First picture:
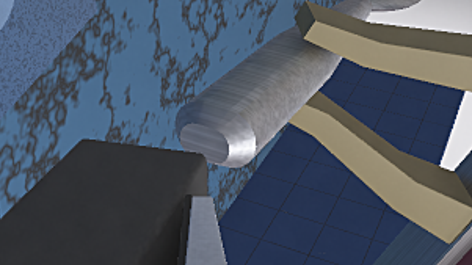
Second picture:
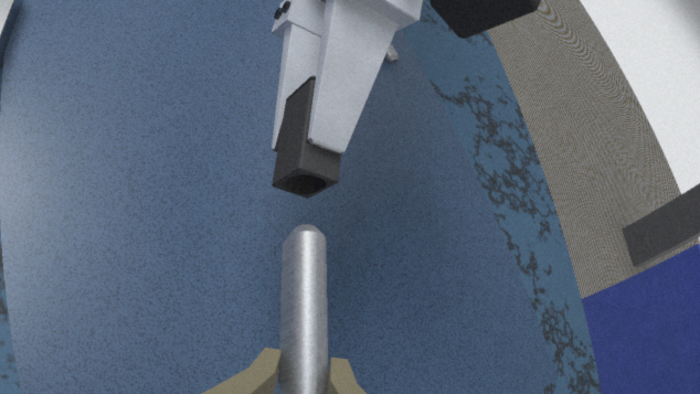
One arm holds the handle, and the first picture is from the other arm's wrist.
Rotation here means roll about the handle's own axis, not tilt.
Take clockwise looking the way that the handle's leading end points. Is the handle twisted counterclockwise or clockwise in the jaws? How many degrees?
24 degrees clockwise
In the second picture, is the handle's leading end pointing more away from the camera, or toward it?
away
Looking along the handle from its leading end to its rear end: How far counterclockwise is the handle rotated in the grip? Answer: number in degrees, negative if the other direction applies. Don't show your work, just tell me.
+24
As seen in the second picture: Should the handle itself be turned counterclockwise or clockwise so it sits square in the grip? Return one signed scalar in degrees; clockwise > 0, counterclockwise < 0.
-24
